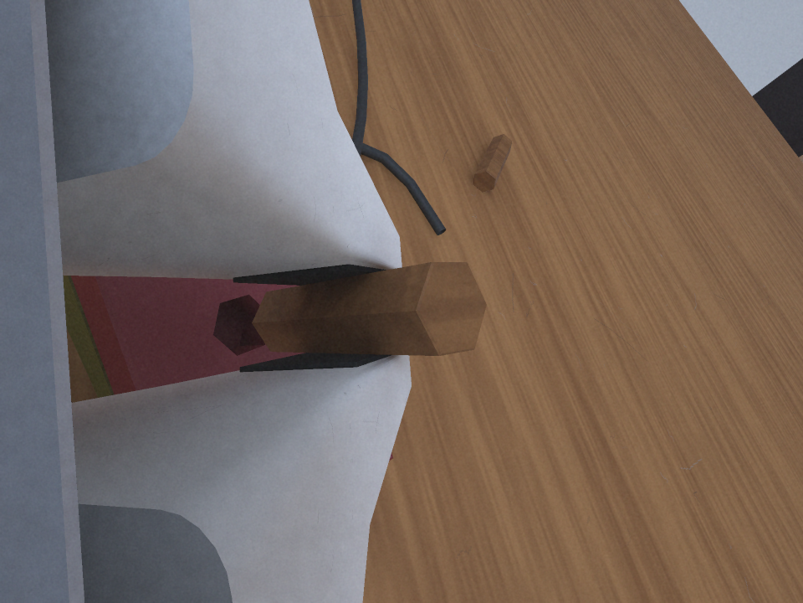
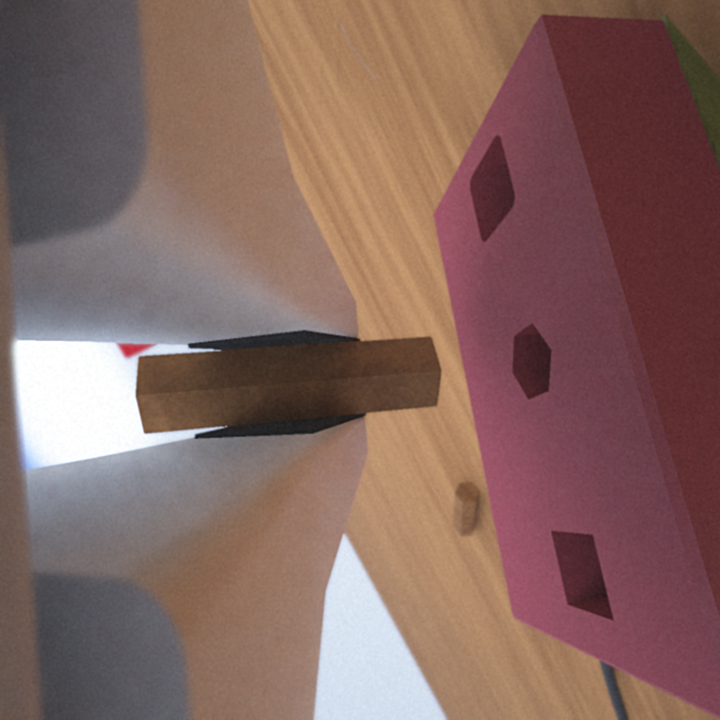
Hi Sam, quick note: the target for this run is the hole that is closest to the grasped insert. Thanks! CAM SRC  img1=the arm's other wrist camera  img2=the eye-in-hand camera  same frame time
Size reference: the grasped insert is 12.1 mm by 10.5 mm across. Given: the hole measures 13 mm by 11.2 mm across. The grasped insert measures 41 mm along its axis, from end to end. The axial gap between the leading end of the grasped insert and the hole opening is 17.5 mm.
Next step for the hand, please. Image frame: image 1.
Twist the grasped insert 14° counterclockwise, as seen from its rear end. Then slide it straight in.
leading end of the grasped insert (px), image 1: (283,320)
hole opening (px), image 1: (243,324)
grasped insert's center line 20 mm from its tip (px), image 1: (347,315)
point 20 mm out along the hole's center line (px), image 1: (291,319)
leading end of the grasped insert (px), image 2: (428,371)
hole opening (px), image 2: (530,362)
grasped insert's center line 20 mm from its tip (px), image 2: (299,382)
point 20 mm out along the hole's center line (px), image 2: (412,373)
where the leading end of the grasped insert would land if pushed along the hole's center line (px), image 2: (531,361)
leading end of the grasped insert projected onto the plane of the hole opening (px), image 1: (242,325)
